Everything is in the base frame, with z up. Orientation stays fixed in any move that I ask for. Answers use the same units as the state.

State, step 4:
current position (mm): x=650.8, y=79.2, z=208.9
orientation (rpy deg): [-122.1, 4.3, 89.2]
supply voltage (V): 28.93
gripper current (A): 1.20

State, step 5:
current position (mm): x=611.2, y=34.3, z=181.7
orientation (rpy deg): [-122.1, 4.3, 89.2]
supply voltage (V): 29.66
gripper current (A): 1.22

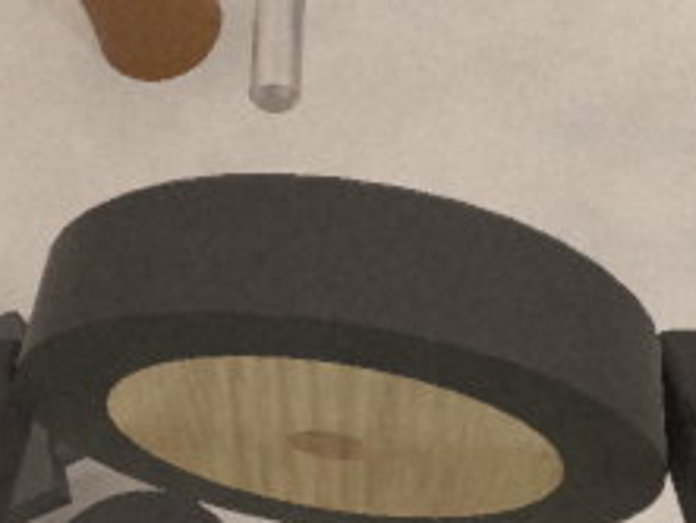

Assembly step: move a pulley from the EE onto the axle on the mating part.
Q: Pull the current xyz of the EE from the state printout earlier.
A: x=611.2, y=34.3, z=181.7
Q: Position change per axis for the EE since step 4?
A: x=-39.6, y=-44.9, z=-27.2
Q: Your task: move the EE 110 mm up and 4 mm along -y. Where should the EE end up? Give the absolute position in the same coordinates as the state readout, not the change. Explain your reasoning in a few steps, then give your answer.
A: Now at x=611.2, y=34.3, z=181.7
Move by x=0.0, y=-4.0, z=110.0
x: 611.2 + 0.0 = 611.2
y: 34.3 - 4.0 = 30.3
z: 181.7 + 110.0 = 291.7
Answer: x=611.2, y=30.3, z=291.7
